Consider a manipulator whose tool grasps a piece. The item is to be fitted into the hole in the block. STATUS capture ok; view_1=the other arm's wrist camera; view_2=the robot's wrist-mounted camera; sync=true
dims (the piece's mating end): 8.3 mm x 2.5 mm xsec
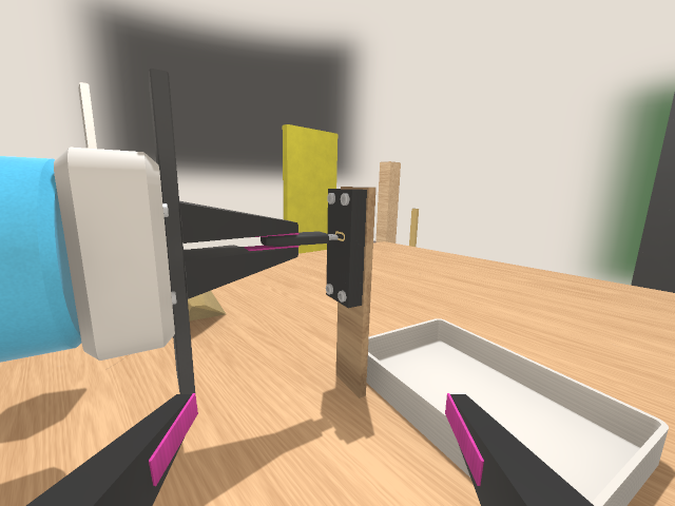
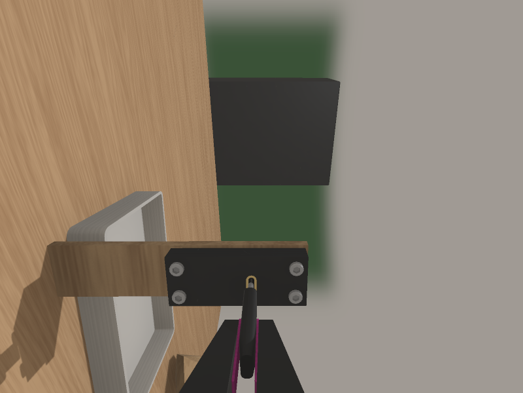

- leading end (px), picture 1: [334, 236]
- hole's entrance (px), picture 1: [339, 236]
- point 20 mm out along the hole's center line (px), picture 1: [308, 238]
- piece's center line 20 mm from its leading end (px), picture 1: [302, 238]
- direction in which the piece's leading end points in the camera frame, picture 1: [0.86, -0.08, 0.51]
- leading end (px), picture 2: [250, 290]
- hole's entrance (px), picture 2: [251, 285]
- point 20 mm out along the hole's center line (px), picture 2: [249, 314]
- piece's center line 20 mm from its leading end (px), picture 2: [249, 320]
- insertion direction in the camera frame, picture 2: [-0.01, -0.25, 0.97]
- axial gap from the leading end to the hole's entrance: 3.6 mm
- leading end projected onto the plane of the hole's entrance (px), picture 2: [251, 285]
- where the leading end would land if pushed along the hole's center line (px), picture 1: [339, 236]
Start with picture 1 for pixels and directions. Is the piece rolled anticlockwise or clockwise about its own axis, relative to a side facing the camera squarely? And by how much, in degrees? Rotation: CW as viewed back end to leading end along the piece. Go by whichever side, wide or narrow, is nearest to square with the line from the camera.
Hard to tell from this view: somewhere between 25° clockwise and 7° anticlockwise. I'd look again from closer, or from another side.
